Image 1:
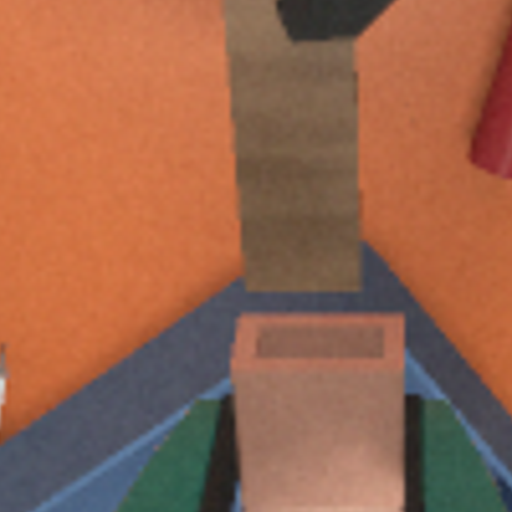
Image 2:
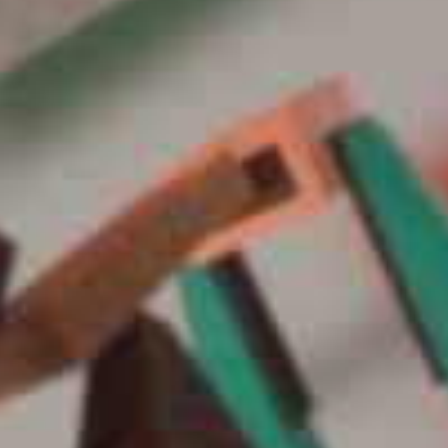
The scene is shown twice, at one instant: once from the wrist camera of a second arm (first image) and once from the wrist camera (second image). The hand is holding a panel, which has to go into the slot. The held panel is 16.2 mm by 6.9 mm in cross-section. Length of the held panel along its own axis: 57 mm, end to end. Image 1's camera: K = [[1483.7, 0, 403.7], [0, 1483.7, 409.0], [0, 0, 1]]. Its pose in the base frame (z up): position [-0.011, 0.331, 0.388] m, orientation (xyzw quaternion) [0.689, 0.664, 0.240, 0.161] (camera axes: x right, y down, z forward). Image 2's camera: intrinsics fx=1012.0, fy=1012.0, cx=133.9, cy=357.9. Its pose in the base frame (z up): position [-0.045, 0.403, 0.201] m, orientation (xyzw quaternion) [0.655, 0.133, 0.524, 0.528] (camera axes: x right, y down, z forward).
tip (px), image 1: (304, 280)
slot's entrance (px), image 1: (319, 341)
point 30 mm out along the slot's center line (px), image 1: (312, 147)
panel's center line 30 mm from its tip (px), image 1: (294, 82)
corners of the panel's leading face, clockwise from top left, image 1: (248, 268), (361, 266), (361, 292), (245, 293)
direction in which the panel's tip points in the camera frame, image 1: [0.00, 0.80, 0.60]
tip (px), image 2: (196, 193)
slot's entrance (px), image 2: (237, 192)
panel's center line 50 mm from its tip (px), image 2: (35, 336)
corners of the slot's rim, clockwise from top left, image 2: (175, 190), (276, 141), (302, 195), (200, 241)
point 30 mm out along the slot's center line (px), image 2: (161, 255)
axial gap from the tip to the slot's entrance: 8 mm
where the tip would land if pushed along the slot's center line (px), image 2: (215, 178)
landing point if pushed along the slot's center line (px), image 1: (306, 329)
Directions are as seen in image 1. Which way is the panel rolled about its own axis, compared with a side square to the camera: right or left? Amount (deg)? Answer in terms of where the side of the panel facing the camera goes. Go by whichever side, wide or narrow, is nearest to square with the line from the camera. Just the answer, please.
left, 3°
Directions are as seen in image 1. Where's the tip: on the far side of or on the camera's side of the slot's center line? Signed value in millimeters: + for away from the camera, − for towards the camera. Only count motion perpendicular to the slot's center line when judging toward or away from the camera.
3
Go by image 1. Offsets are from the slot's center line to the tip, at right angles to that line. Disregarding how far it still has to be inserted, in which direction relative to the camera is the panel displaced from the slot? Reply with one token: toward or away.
away
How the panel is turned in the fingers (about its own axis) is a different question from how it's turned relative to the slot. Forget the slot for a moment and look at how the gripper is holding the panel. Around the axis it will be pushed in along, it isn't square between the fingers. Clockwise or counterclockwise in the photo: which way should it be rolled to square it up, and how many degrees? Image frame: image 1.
counterclockwise, 24 degrees
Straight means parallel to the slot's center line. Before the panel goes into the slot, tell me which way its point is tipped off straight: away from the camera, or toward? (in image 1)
Away
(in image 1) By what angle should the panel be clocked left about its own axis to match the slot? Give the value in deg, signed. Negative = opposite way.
1
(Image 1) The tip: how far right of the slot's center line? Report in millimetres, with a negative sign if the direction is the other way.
-2
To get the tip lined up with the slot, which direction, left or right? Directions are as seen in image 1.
right
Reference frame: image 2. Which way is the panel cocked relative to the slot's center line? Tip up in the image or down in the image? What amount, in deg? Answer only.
up, 2°
